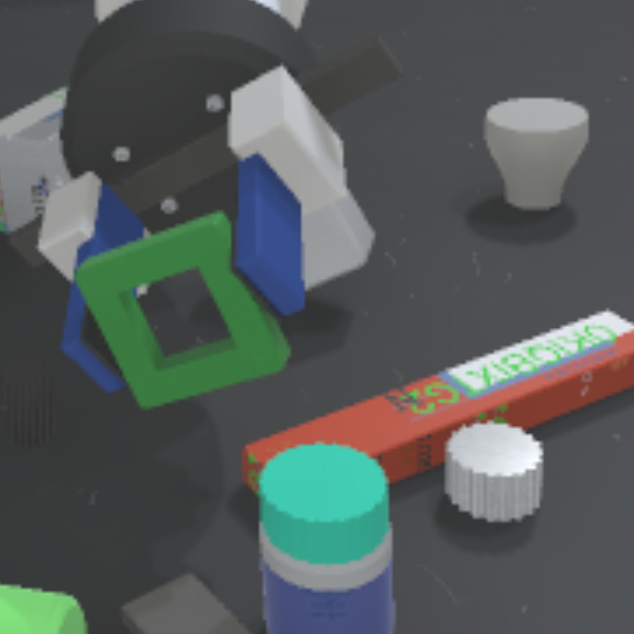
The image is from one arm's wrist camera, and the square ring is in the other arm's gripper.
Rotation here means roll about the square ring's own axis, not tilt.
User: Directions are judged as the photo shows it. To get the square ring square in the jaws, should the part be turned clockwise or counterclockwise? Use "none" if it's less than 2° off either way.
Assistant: Counterclockwise
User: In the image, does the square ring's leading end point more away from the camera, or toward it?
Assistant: Toward
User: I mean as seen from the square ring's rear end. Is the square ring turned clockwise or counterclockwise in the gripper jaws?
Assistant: Counterclockwise
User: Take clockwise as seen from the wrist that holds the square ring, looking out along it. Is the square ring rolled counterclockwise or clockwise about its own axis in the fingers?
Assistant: Counterclockwise
